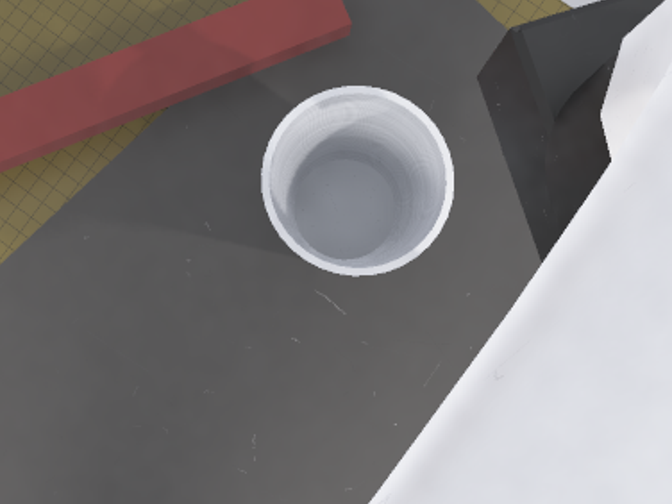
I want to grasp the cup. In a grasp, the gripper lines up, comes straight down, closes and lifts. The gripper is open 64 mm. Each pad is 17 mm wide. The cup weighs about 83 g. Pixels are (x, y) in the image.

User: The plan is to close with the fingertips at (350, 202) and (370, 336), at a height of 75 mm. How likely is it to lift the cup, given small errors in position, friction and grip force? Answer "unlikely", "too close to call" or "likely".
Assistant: likely
